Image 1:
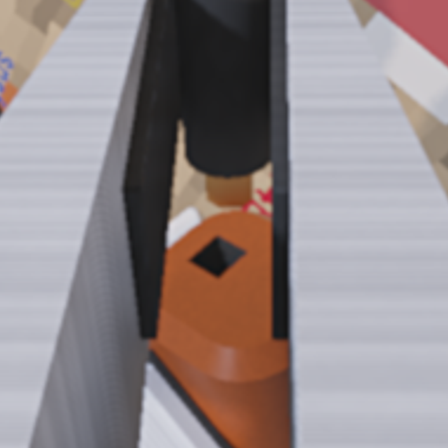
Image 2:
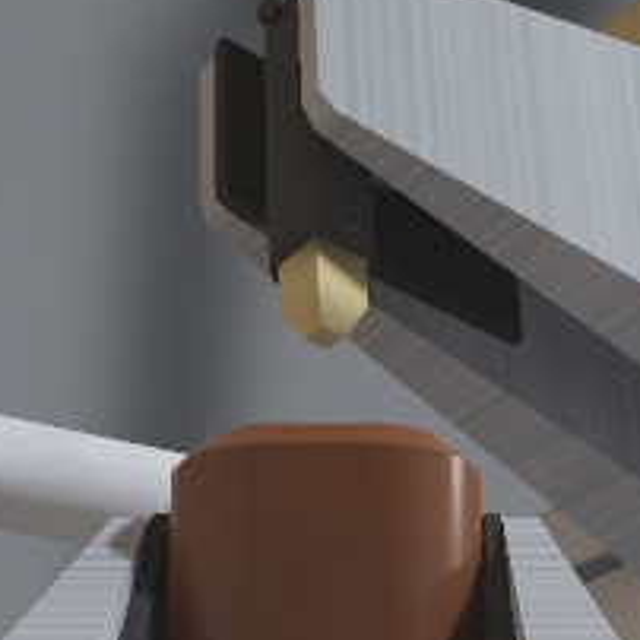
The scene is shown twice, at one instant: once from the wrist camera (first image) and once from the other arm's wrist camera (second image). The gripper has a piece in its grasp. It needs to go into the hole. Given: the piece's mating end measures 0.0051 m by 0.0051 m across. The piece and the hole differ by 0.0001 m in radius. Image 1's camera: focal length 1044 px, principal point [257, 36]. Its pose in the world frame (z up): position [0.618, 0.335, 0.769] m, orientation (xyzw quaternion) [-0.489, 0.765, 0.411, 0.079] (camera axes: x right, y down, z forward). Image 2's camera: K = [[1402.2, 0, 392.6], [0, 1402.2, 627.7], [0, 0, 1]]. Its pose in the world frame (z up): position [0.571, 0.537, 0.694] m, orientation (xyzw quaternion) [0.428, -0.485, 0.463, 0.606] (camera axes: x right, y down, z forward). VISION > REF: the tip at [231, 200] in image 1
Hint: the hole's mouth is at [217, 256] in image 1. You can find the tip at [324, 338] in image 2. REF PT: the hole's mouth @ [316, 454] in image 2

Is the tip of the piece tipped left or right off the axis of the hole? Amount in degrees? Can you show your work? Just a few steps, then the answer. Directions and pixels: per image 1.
Tip at [231, 200]
20 mm back along its center line: [225, 58]
If it were straight, that would be at [199, 54]
The difference has a component of 24.4 px right
At about 9.92 px/mm, that's 24.4 / 9.92 = 2.5 mm
Its rear end leans asin(2.5 / 20) = 7° that way, so its tip points left
Final answer: 7 degrees left
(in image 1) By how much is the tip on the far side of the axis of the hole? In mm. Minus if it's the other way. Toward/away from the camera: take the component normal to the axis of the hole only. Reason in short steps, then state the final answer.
Image 1: tip at [231, 200], hole at [217, 256]
Image 2: tip at [324, 338], hole at [316, 454]
Let g be the gap along the axis, d the offset away from image 1's camera, and s the offset to the right in image 1
s ≈ 2.9 mm
In image 1 it looks 5.6 mm out along the axis: 0.72 g + 0.69 d - 0.01 s = 5.6
In image 2 it looks 0.5 mm across the axis (right is positive): -0.65 d - 0.76 s = 0.5
Solving: g = 11.8 mm, d = -4.2 mm
Final answer: -4.2
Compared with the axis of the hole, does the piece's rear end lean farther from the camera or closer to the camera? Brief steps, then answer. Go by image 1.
If it were straight, the piece would be seen about 49° from end-on
It's seen about 45° from end-on
Its rear end leans 49 - 45 = 4° closer to the camera, so its tip points farther from the camera
Final answer: closer
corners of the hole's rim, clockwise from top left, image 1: [187, 260], [217, 234], [248, 252], [218, 279]
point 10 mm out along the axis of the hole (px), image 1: [203, 194]
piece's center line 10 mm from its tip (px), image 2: [320, 235]
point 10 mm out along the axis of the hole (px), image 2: [318, 331]
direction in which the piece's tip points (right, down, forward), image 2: [0.05, 0.93, -0.37]
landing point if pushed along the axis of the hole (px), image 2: [322, 478]
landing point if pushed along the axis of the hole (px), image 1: [247, 275]
